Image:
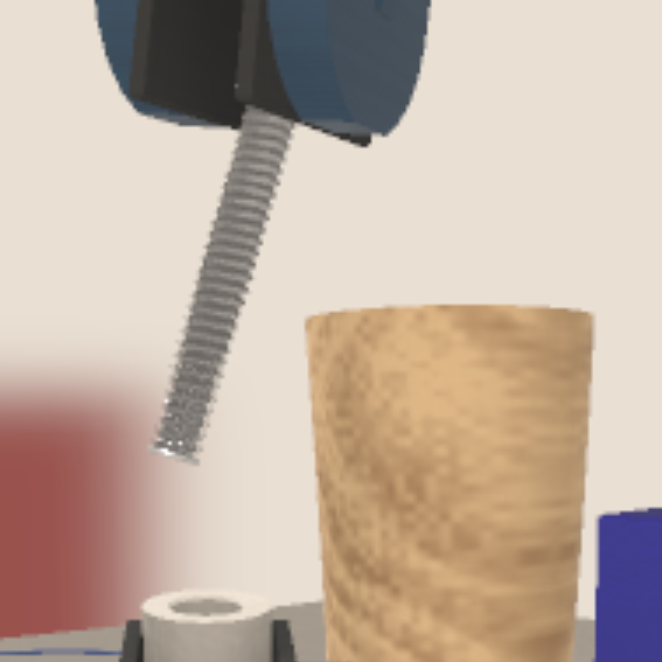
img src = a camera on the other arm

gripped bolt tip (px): (173, 458)
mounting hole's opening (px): (206, 605)
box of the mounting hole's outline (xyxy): [171, 596, 243, 614]
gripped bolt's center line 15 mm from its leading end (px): (230, 254)
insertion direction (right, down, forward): [0.00, 1.00, 0.07]
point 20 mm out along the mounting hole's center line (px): (204, 321)
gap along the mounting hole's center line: 10.4 mm
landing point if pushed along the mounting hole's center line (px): (175, 602)
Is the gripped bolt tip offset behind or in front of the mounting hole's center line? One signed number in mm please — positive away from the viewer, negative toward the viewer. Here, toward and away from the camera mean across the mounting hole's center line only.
0.9
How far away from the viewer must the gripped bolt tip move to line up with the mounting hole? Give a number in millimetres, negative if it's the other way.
-0.9
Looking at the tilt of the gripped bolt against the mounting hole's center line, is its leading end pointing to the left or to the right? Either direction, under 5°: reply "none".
left
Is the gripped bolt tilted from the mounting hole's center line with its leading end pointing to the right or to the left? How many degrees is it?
16° left
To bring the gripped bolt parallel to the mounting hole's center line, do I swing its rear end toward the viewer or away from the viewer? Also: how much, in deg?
7° toward
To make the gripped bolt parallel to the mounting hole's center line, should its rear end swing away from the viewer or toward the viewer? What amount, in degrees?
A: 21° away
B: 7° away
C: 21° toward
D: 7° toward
D
